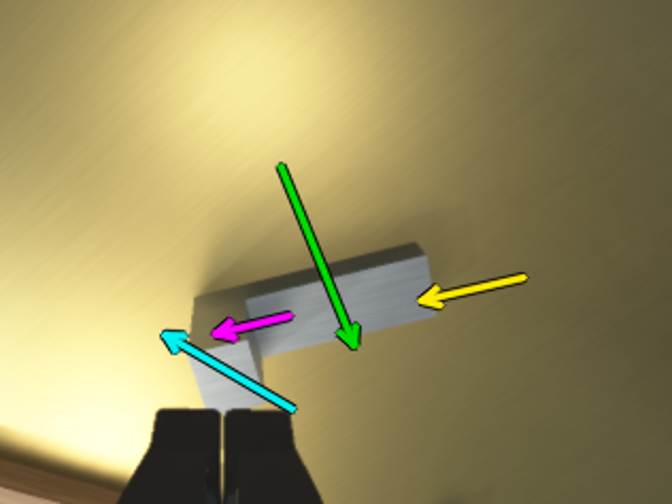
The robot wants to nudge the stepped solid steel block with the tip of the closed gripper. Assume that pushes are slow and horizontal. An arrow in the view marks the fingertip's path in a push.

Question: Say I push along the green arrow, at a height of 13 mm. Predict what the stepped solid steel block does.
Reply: It slides, and turns clockwise by about 50° (seen from above).
